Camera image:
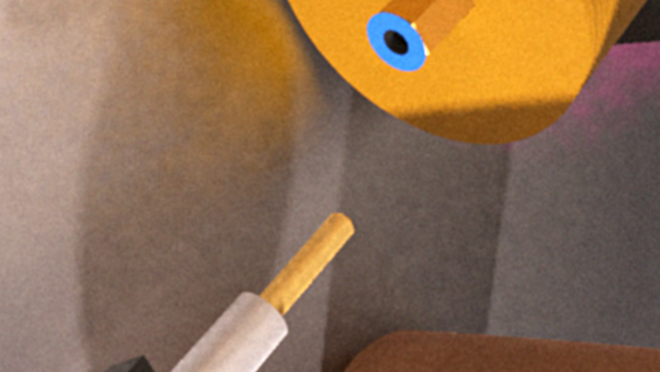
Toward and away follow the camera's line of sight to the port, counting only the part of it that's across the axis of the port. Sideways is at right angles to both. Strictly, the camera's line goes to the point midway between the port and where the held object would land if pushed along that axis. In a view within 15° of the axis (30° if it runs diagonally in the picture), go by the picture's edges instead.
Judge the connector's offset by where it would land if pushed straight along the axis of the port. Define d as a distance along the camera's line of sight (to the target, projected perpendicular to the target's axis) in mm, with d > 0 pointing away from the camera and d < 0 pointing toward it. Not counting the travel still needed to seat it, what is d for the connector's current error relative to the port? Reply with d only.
13

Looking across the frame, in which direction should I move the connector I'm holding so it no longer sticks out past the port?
To the left.

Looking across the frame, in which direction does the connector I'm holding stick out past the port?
To the right.
